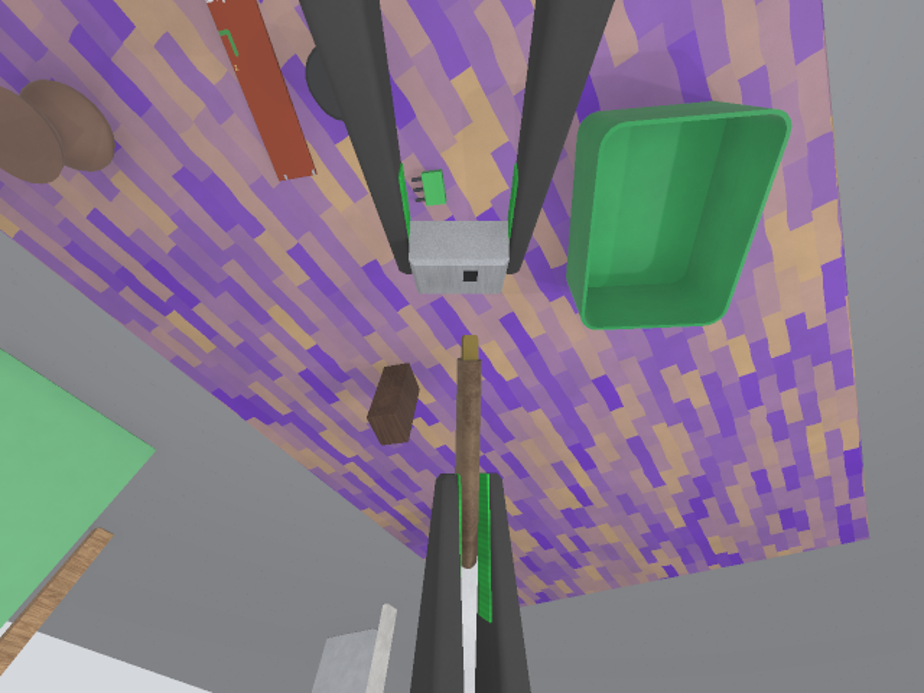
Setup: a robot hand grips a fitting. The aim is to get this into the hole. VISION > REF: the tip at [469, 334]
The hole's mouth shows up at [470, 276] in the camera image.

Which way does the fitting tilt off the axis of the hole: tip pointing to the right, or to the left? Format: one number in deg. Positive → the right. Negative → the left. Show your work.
Tip at [469, 334]
50 mm back along its center line: [466, 483]
If it were straight, that would be at [470, 496]
The difference has a component of 4.3 px to the left
At about 3.17 px/mm, that's 4.3 / 3.17 = 1.4 mm
Its rear end leans asin(1.4 / 50) = 2° that way, so its tip points to the right
Final answer: 2

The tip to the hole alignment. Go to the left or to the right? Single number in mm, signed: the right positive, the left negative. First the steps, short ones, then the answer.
Tip at [469, 334], hole at [470, 276]
Gap along the axis ≈ 22.6 mm
Pushed straight in, it lands at [469, 272]
Its miss has a component of 0.8 px to the left
Scale that way ≈ 2.86 px/mm
Offset = 0.8 / 2.86 = 0.3 mm
Final answer: 0.3

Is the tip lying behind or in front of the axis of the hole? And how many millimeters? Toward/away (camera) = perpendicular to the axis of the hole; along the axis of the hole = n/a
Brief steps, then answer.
Tip at [469, 334], hole at [470, 276]
Gap along the axis ≈ 22.6 mm
Pushed straight in, it lands at [469, 272]
Its miss has a component of 3.9 px toward the viewer
Scale that way ≈ 1.28 px/mm
Offset = 3.9 / 1.28 = 3.0 mm
Final answer: 3.0 mm in front

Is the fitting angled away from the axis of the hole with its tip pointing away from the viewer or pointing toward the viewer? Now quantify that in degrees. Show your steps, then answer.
If it were straight, the fitting would be seen about 73° from end-on
It's seen about 90° from end-on
Its rear end leans 90 - 73 = 17° away from the viewer, so its tip points toward the viewer
Final answer: 17 degrees toward

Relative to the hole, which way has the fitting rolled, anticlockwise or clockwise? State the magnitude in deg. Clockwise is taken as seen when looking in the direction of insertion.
5 degrees clockwise

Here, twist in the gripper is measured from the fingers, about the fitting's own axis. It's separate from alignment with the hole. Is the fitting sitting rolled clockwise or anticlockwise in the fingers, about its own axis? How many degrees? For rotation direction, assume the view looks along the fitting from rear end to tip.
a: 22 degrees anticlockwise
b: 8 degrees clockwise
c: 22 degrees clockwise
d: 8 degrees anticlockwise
a
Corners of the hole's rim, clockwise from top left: [463, 271], [478, 271], [477, 281], [463, 281]
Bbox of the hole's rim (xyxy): [463, 271, 478, 281]
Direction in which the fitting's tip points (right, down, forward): [0.02, -1.00, -0.04]
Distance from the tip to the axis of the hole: 3.0 mm
